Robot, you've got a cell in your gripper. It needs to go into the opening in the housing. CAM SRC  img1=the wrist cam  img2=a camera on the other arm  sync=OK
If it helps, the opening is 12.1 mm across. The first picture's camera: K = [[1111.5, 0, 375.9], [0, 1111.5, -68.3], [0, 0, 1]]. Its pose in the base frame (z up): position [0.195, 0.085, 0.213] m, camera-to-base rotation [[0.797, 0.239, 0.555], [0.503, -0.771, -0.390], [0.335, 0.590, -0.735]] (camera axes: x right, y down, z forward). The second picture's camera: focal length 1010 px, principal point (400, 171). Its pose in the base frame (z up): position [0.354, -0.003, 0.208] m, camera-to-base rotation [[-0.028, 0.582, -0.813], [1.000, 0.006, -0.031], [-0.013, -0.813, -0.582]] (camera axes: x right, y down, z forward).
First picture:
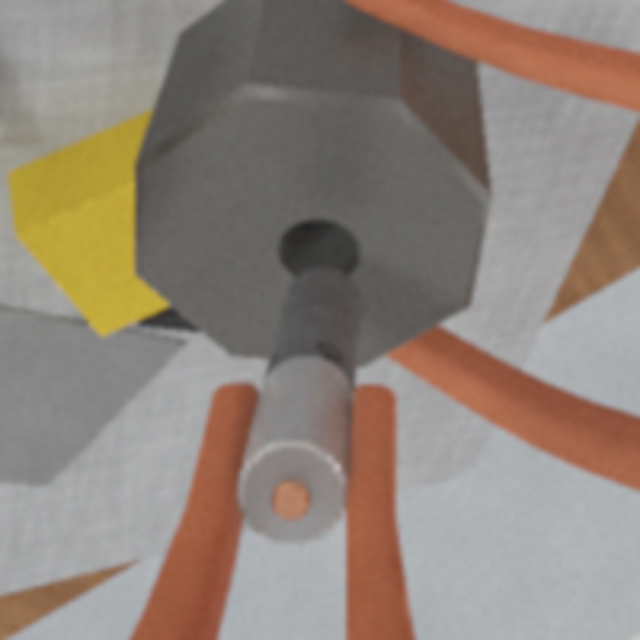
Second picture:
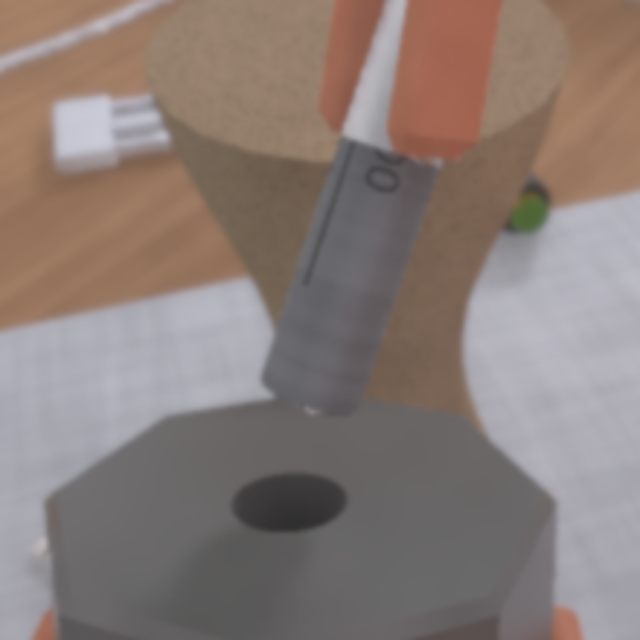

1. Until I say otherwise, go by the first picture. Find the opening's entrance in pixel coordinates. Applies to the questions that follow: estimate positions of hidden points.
(319, 252)
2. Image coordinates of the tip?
(322, 303)
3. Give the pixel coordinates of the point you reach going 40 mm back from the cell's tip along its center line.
(295, 472)
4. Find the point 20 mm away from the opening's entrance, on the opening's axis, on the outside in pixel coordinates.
(308, 360)
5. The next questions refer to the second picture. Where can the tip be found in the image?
(307, 397)
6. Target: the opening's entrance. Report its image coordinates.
(289, 501)
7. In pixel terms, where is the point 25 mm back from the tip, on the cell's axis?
(386, 163)
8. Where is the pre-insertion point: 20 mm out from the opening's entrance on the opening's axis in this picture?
(285, 317)
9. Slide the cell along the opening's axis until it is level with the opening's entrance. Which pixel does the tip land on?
(309, 502)
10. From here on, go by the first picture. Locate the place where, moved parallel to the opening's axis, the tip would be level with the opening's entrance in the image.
(328, 243)
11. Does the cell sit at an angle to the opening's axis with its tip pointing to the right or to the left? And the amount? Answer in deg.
Right, 2°
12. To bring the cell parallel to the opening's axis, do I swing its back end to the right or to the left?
Right
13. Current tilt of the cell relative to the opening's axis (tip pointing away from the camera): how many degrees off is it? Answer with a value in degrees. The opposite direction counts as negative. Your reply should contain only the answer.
+21
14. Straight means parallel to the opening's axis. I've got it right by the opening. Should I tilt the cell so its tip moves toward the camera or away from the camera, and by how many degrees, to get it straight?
Tip toward the camera, 21°
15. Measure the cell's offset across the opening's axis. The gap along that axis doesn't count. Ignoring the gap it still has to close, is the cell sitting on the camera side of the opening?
Yes
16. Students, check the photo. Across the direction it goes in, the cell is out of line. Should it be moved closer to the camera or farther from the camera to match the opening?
Farther
